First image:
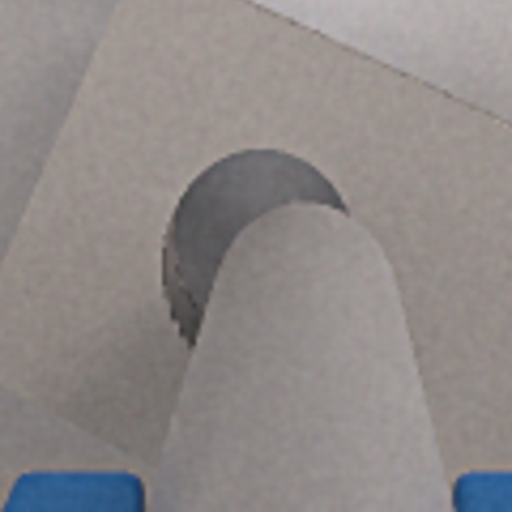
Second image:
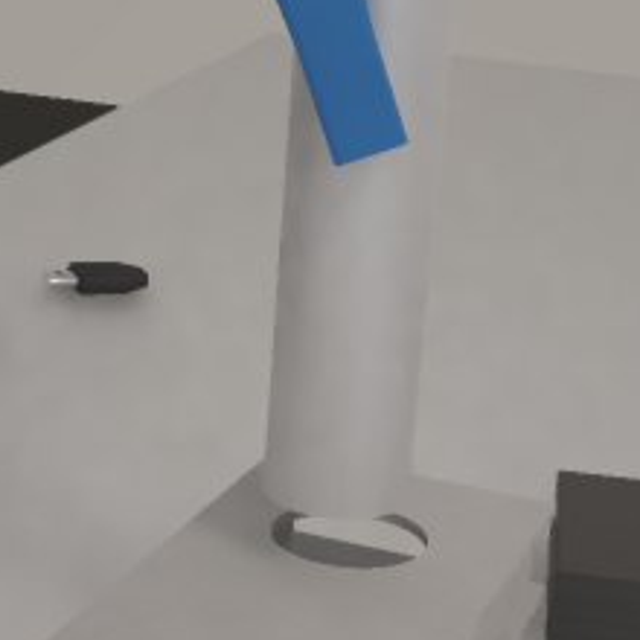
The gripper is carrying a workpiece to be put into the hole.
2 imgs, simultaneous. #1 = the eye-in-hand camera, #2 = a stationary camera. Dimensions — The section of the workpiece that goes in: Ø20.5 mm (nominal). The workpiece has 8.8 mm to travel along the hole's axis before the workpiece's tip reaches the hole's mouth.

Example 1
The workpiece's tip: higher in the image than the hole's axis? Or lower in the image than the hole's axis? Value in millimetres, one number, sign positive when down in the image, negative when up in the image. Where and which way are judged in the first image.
3
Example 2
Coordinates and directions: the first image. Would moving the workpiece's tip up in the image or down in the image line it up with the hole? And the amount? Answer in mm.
3 mm up
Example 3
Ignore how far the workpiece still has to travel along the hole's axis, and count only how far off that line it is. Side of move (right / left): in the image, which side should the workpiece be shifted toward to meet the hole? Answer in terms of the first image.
Left
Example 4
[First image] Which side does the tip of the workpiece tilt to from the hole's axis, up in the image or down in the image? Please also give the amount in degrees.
0 degrees
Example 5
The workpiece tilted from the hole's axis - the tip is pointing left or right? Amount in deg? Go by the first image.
1 degree right
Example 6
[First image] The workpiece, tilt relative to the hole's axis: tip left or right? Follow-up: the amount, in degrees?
1 degree right
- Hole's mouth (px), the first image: [260, 261]
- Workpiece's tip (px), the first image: [305, 312]
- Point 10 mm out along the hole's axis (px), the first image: [257, 283]
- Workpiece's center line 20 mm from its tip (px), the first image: [303, 374]
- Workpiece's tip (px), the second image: [336, 491]
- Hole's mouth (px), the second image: [349, 534]
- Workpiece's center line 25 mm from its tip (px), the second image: [350, 321]
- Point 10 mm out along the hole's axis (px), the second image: [355, 470]
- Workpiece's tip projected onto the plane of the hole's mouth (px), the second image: [330, 548]
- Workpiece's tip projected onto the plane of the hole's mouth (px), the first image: [304, 291]
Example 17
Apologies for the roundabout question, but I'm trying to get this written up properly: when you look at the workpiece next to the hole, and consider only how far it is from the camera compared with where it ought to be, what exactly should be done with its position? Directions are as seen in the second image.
Move it farther from the camera
